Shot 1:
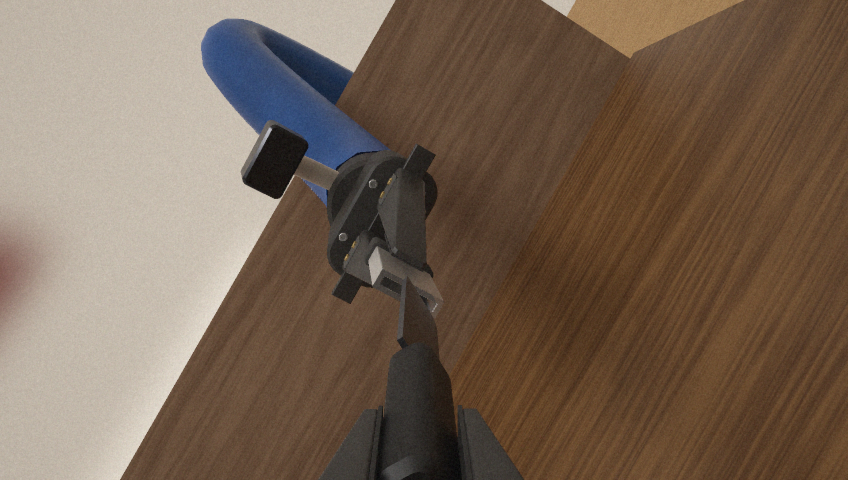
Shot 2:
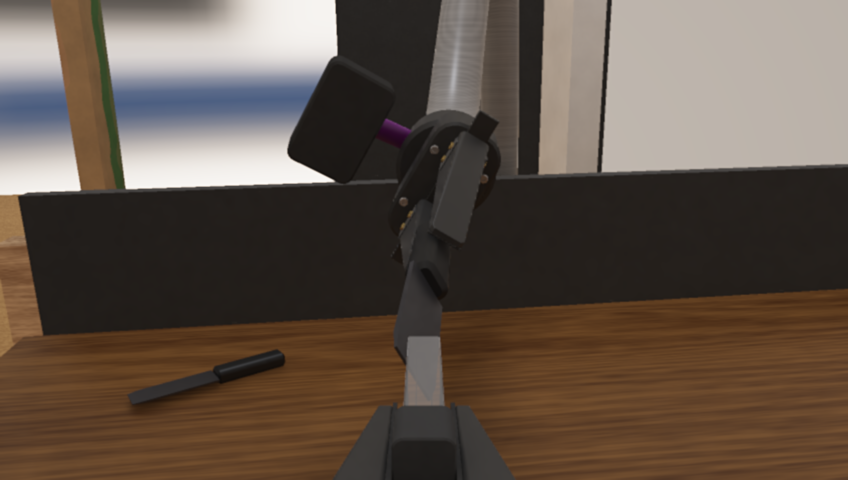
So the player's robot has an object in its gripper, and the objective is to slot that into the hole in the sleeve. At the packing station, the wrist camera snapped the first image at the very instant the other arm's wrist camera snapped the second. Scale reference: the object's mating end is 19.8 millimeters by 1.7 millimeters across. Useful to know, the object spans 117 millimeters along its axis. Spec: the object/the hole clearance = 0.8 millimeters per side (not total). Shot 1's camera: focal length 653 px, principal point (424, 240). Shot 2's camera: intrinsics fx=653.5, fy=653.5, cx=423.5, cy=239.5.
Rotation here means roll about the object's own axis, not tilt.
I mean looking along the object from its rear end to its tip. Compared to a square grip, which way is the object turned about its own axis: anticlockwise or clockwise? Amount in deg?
30° anticlockwise

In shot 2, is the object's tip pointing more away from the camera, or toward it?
Toward
